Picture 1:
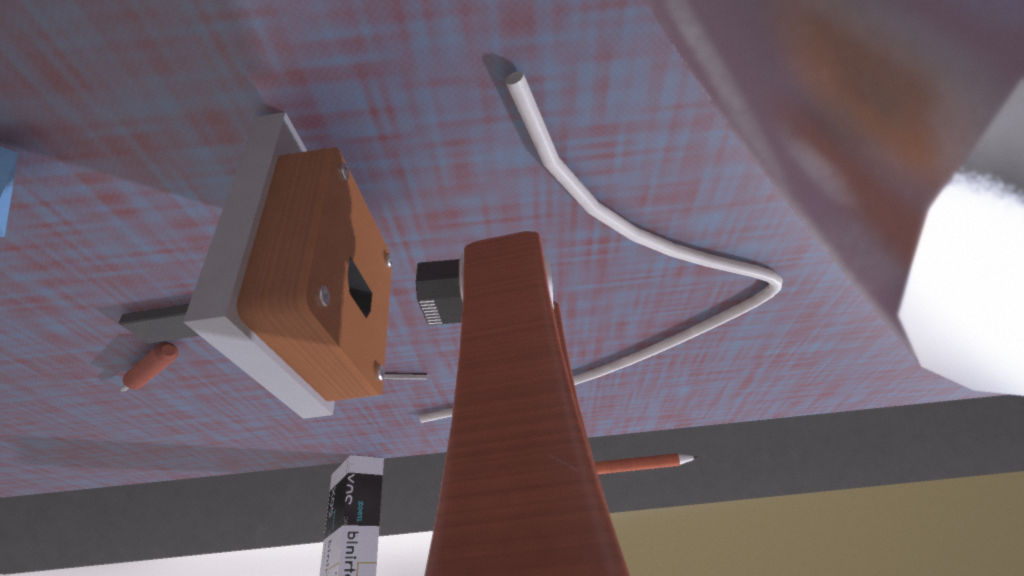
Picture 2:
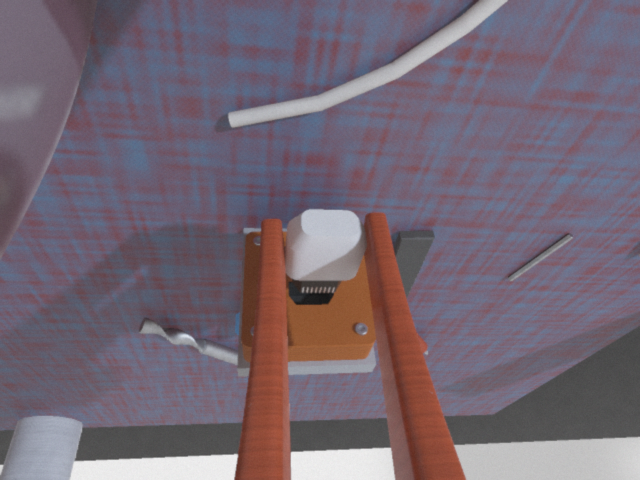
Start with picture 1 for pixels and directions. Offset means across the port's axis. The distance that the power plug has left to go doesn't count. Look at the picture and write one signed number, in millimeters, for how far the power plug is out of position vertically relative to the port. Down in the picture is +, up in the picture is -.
+4.0 mm

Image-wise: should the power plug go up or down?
Up

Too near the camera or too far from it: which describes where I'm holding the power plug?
Too near the camera.

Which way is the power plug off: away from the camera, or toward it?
toward

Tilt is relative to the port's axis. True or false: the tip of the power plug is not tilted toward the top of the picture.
False

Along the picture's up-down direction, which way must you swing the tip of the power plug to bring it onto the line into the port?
Downward
